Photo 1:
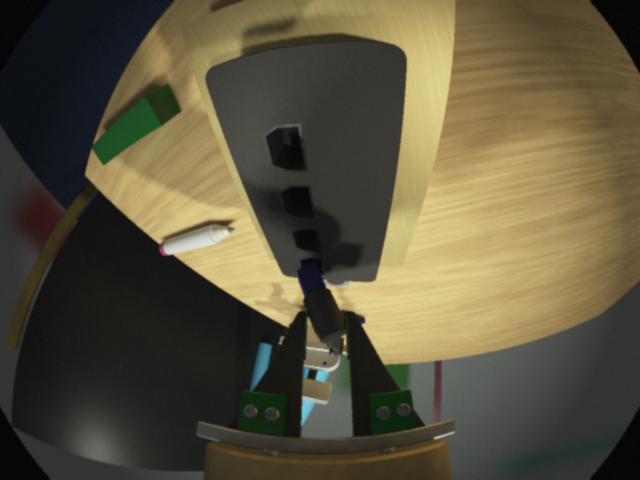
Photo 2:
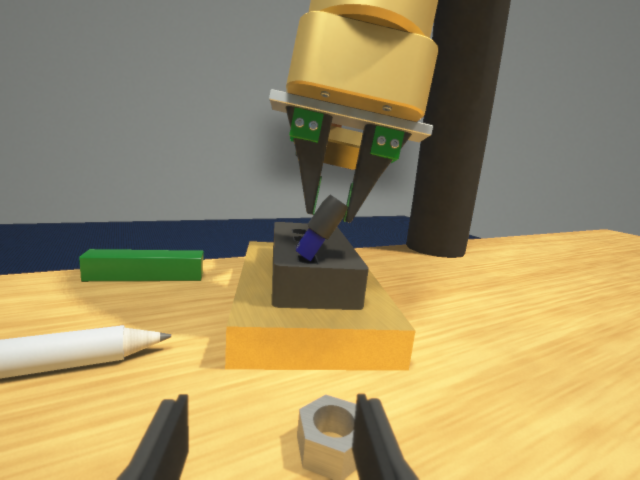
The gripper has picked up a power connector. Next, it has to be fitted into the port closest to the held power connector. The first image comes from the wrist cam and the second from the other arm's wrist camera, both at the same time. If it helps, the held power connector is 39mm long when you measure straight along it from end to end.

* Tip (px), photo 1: (306, 272)
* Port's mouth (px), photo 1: (312, 266)
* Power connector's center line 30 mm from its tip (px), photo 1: (327, 321)
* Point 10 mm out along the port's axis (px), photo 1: (309, 283)
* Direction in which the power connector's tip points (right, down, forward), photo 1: [-0.37, -0.70, 0.61]
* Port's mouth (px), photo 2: (307, 259)
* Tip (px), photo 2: (303, 253)
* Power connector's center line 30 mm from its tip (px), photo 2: (330, 212)
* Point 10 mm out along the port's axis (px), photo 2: (308, 243)
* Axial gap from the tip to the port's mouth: 3.7 mm
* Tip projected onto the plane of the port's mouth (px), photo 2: (302, 259)
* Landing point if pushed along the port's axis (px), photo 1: (307, 267)
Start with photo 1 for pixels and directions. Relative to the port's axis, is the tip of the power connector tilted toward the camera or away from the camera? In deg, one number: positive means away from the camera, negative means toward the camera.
7.7
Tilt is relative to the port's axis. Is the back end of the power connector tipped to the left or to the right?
right
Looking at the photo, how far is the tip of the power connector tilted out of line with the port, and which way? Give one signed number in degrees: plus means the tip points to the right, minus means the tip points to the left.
-28.2°
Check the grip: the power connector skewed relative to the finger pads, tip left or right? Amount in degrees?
Left, 21.9°
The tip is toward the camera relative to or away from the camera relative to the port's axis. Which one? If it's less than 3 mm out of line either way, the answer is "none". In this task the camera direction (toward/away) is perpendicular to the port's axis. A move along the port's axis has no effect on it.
none
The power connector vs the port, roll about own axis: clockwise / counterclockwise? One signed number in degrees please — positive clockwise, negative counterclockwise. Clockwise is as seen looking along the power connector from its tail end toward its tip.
6.1
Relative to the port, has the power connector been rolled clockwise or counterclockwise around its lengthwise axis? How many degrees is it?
Clockwise, 6.1°
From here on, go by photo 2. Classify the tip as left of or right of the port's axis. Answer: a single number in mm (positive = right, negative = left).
-3.0
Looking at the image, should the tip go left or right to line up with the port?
Right
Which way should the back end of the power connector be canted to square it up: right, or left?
It should be canted left.
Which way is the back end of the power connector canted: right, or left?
It's canted right.
